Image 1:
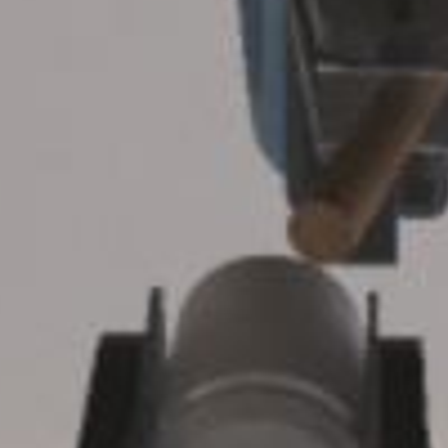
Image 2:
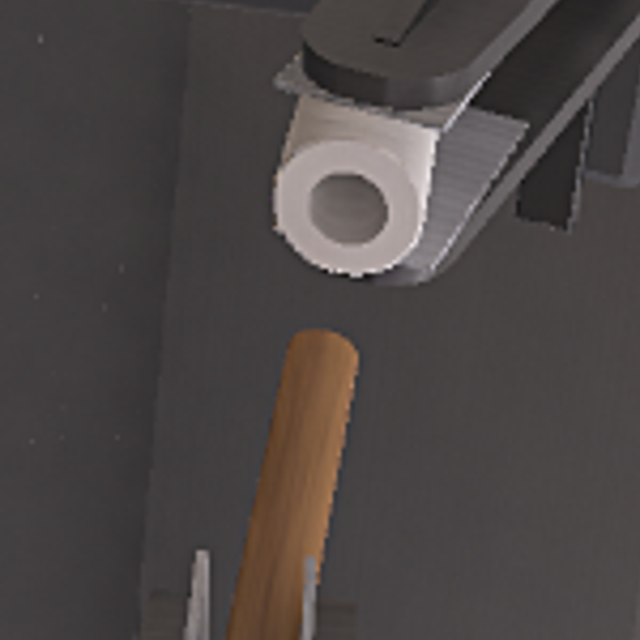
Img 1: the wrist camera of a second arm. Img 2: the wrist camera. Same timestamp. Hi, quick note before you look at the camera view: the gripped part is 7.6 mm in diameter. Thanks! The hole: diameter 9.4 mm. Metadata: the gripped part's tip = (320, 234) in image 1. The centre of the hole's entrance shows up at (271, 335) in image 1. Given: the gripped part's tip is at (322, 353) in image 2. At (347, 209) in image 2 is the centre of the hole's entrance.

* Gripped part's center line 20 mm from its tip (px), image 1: (366, 162)
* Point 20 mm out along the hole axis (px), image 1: (278, 244)
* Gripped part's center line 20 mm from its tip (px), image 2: (292, 505)
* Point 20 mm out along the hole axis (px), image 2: (326, 304)
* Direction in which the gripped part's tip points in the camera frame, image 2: [0.08, -0.86, 0.50]
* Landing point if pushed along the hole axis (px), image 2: (347, 242)
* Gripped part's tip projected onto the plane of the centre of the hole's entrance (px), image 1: (317, 338)
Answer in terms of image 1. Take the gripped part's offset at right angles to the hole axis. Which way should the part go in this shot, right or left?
It should go left.
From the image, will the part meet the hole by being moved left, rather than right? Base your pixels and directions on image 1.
Yes
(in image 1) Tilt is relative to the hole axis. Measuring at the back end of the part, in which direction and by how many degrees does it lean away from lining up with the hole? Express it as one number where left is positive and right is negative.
-14.7°
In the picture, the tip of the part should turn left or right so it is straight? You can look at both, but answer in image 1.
right
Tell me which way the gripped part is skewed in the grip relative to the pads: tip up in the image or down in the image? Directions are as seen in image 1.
Down
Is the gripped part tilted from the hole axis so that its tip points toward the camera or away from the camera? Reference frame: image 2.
Toward
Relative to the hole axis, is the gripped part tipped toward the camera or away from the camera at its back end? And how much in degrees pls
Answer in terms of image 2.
14.8° away
